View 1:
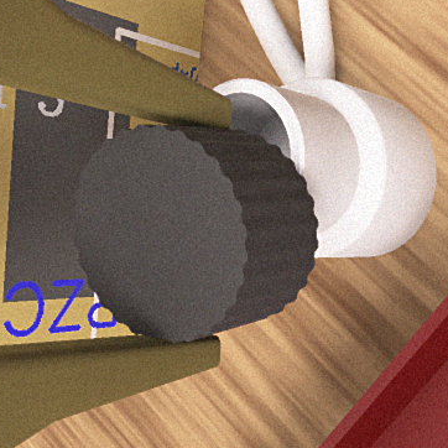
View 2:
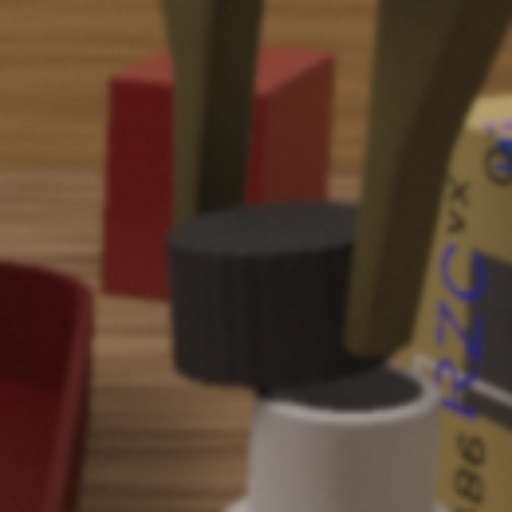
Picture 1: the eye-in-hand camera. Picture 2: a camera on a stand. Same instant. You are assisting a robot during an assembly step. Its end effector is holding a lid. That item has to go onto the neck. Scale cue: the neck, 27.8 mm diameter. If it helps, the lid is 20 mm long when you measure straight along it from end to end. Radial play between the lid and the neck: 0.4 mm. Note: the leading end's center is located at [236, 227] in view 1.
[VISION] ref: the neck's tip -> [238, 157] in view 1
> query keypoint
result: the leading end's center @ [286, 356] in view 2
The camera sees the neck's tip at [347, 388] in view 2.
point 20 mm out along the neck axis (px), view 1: [153, 144]
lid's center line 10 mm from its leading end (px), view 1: [198, 231]
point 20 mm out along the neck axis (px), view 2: [355, 257]
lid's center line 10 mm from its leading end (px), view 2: [283, 291]
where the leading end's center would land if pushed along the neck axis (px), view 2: [286, 368]
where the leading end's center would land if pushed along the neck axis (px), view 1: [243, 227]
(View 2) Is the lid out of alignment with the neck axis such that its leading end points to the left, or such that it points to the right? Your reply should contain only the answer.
right
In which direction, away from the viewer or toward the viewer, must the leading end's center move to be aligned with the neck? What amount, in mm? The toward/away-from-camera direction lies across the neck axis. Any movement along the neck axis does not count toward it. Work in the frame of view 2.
8.3 mm toward
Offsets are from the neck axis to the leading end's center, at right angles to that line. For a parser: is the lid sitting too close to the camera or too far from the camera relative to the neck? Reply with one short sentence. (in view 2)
It is too far from the camera.
